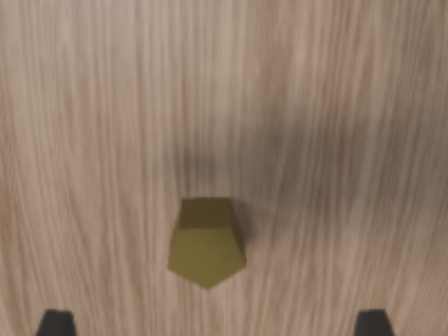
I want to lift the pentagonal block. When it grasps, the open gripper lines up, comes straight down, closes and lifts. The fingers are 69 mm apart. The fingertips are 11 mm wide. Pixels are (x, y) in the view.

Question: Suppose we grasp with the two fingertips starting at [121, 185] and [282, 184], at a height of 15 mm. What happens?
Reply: The fingers miss it, and close on air.
